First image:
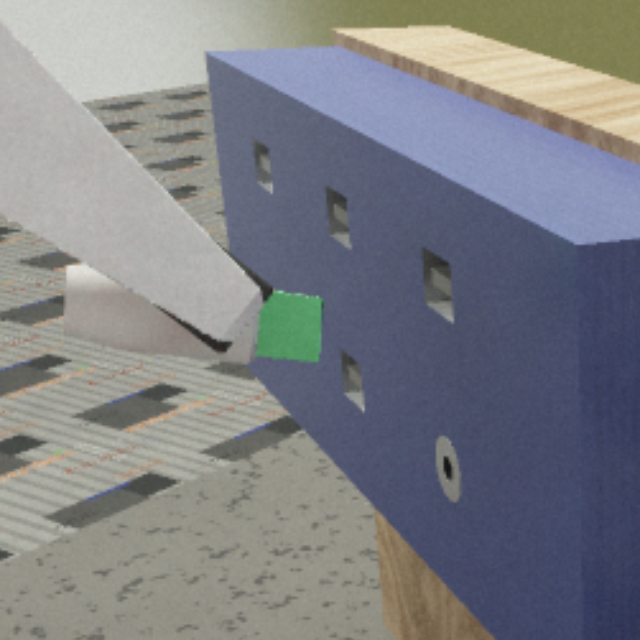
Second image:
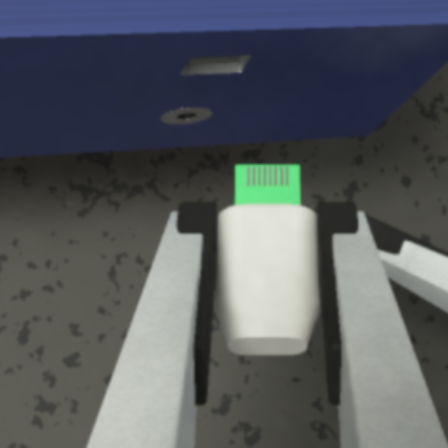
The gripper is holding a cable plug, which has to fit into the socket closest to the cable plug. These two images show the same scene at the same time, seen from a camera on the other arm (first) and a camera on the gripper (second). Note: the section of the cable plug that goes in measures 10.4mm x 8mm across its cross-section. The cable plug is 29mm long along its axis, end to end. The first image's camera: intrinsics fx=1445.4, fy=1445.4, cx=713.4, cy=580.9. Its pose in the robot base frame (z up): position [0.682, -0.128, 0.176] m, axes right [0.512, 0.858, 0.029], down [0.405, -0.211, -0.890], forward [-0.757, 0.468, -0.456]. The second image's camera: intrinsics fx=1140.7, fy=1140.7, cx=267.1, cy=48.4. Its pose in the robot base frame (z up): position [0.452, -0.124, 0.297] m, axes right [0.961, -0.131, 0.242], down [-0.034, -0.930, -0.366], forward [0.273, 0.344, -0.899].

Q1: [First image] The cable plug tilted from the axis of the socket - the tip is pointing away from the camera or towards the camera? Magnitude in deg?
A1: 7° towards
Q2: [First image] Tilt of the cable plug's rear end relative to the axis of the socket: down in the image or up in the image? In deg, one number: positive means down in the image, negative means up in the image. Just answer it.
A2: -15
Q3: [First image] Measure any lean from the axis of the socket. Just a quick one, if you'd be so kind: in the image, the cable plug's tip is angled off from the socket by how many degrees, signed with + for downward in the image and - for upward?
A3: +15°
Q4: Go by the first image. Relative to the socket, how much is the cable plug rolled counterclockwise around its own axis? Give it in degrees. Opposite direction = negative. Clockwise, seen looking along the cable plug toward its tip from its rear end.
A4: 13
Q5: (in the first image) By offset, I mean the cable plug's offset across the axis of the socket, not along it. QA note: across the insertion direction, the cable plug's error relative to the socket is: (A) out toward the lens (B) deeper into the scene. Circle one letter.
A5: A
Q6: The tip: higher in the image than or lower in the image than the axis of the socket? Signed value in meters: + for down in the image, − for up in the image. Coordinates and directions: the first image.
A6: 0.0038
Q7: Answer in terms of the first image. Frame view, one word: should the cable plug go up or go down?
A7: up
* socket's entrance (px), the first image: x=437, y=284
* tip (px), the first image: x=315, y=328
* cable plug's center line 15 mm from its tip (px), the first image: x=191, y=313
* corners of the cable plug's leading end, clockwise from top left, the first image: x=312, y=296, x=324, y=298, x=318, y=362, x=307, y=357
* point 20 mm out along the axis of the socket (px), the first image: x=292, y=301
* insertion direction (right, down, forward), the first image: [0.86, -0.21, 0.47]
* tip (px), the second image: x=267, y=175
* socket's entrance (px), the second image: x=215, y=65
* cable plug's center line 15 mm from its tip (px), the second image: x=267, y=259
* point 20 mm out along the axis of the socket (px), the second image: x=229, y=180
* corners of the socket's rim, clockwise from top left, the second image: x=188, y=57, x=251, y=55, x=240, y=72, x=180, y=74
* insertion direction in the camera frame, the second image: [-0.13, -0.93, 0.34]
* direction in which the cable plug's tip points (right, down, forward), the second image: [0.00, -0.82, 0.57]
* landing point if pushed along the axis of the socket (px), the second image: x=252, y=67
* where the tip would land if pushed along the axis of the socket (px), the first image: x=457, y=310
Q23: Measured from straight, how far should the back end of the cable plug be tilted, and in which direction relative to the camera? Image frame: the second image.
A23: 14°, away from the camera
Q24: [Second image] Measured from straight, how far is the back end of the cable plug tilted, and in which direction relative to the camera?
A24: 14°, toward the camera
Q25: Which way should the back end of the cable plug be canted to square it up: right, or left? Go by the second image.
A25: It should be canted right.
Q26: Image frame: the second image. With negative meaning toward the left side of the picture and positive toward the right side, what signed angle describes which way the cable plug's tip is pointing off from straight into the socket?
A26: +7°
